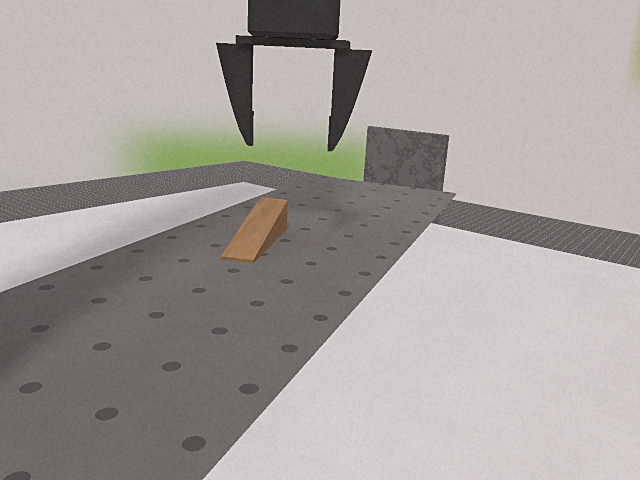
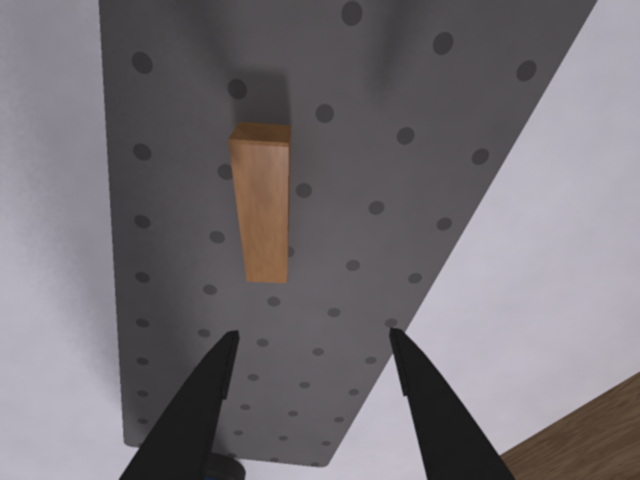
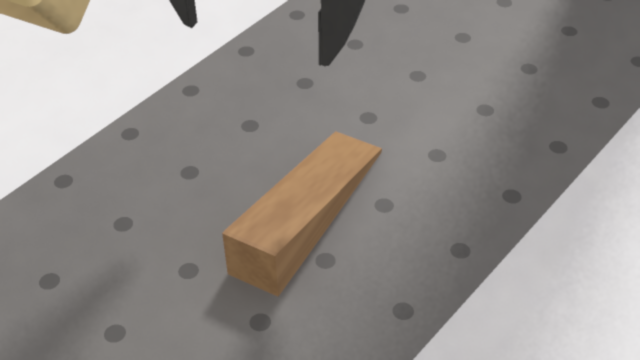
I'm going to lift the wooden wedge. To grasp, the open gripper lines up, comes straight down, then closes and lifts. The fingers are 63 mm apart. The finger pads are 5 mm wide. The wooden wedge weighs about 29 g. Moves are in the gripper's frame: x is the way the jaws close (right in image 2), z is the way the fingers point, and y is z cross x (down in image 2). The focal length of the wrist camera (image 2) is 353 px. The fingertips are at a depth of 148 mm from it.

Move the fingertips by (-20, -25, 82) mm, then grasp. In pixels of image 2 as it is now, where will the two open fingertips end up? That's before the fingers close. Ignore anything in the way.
(222, 193) and (333, 192)

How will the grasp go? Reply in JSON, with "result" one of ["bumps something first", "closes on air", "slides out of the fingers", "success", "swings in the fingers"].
{"result": "success"}

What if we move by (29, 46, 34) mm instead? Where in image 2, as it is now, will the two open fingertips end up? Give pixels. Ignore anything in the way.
(311, 342) and (421, 341)

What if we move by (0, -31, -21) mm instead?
(216, 316) and (411, 313)
